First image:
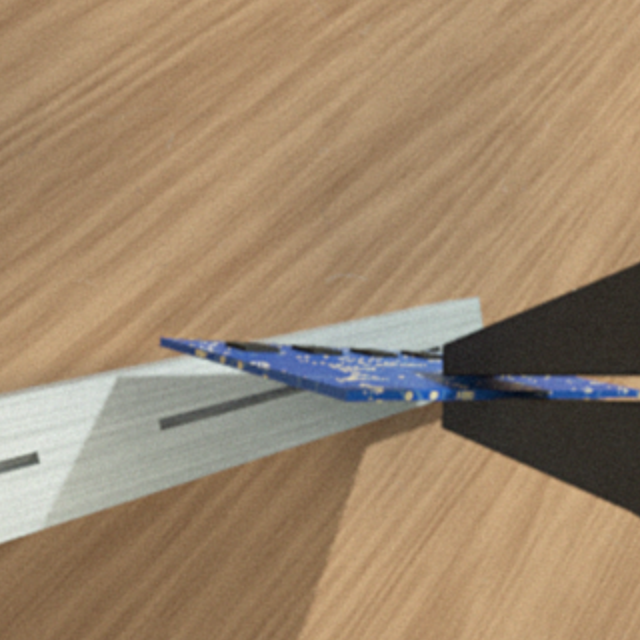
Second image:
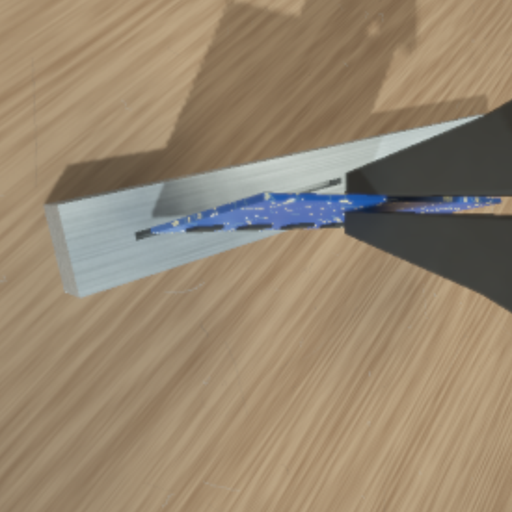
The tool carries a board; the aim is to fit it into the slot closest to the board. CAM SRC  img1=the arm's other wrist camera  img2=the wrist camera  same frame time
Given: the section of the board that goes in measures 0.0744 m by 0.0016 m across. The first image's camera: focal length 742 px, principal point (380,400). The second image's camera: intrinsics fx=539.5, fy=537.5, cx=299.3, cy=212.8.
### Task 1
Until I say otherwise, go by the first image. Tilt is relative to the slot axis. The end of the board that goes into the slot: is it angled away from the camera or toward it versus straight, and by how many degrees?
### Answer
Toward the camera, 2°
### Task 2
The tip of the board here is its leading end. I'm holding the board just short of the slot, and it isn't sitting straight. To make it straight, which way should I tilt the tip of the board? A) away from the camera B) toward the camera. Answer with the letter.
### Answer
A
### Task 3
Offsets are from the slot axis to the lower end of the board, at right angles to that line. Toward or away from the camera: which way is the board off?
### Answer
Toward the camera
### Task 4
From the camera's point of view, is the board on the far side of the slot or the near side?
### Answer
The near side
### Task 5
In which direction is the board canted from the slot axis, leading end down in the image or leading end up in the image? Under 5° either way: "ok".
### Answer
Up
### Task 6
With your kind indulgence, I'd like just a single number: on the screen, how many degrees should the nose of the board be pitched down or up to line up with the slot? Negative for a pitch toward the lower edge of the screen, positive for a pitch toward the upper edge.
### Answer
-10°
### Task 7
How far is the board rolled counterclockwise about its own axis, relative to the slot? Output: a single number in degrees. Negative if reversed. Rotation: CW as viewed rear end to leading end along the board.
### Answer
-13
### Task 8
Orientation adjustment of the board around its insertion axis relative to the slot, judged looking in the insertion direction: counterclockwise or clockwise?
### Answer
counterclockwise
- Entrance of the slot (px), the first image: (320,382)
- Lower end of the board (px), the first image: (326,349)
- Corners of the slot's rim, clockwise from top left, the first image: (163,418), (437,346), (438,355), (165,429)
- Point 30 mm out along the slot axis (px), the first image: (415,382)
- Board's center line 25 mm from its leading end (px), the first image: (410,368)
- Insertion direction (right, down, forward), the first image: [-0.65, -0.02, 0.76]
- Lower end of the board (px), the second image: (272,227)
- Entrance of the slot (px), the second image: (253,204)
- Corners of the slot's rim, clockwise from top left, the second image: (138,231), (338,177), (339,184), (140,239)
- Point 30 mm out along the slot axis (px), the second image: (322,205)
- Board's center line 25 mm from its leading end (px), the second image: (328,215)
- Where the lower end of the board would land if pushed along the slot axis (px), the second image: (261,226)
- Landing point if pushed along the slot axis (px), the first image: (310,350)
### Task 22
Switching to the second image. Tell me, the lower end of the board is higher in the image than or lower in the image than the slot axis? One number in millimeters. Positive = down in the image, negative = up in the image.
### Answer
+6.6
